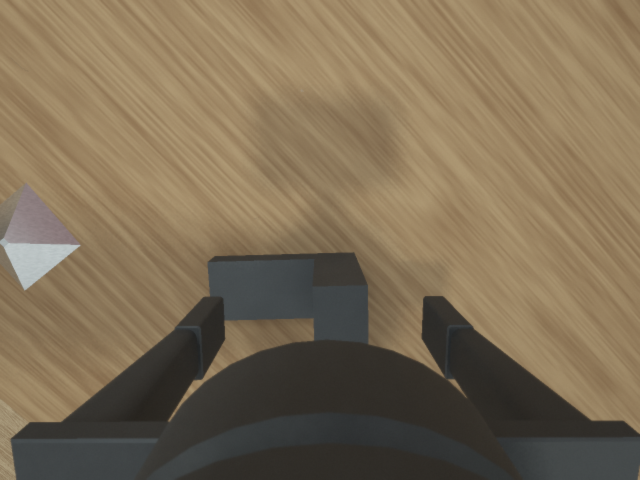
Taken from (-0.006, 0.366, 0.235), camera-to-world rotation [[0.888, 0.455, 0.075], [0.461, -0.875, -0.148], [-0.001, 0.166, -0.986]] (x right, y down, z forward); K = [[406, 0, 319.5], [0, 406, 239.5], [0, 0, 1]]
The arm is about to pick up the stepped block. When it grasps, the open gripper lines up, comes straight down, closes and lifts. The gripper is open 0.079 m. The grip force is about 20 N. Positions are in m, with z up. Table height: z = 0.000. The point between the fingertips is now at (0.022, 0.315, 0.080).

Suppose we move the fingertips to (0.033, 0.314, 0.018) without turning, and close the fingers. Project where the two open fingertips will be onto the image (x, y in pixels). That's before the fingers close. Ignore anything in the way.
(268, 289) and (411, 288)

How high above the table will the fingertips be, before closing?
0.018 m

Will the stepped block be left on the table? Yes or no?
No

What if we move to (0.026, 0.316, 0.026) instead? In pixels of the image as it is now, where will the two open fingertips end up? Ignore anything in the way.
(257, 285) and (405, 285)

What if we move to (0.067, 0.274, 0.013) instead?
(292, 371) and (426, 371)

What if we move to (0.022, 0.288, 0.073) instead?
(201, 366) and (387, 365)

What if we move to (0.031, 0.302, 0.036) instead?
(250, 317) and (404, 317)

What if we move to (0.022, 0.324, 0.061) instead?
(243, 286) and (421, 285)

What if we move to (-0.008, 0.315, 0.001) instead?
(209, 248) and (344, 247)

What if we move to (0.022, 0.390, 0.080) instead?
(310, 147) and (522, 146)

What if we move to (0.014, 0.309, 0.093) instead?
(190, 335) and (404, 334)
